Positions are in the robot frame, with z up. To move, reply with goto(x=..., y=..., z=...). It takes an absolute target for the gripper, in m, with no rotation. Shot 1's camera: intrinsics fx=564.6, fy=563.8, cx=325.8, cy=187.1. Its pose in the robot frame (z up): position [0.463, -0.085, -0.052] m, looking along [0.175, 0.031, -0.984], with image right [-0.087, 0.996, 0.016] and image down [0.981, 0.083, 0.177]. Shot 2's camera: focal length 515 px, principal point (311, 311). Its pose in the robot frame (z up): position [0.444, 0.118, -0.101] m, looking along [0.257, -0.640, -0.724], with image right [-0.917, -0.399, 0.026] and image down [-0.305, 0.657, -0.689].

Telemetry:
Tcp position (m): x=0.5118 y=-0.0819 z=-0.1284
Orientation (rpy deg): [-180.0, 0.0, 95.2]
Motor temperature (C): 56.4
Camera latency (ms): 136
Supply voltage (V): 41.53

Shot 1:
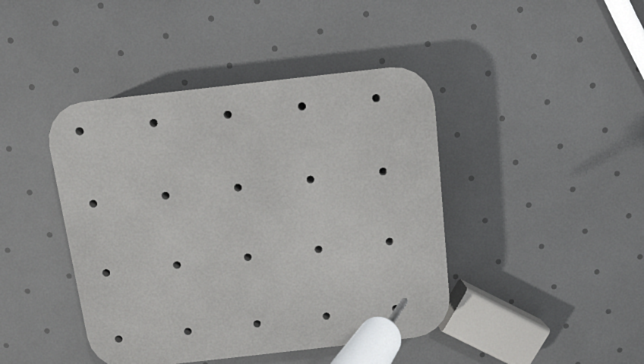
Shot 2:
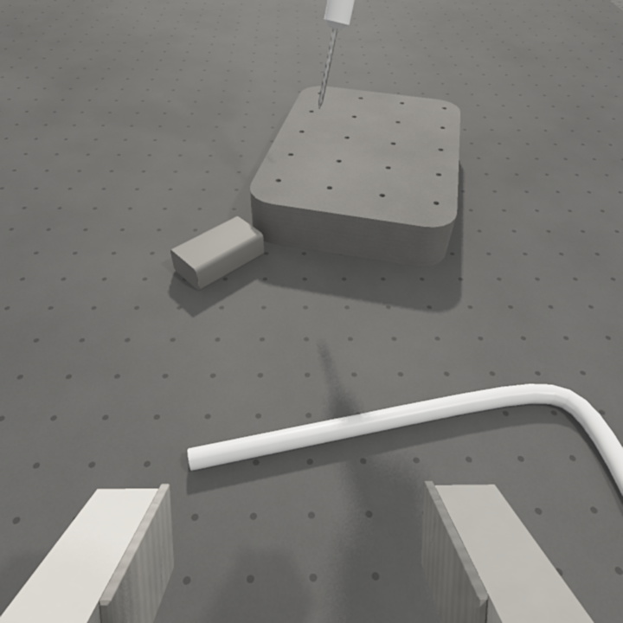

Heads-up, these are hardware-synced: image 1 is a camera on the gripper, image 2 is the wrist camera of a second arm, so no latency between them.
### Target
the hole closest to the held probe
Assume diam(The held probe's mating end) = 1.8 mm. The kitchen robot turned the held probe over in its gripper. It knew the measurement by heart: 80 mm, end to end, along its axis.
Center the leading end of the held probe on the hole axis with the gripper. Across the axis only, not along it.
goto(x=0.5060, y=-0.0826, z=-0.1284)

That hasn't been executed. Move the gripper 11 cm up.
goto(x=0.5118, y=-0.0819, z=-0.0184)
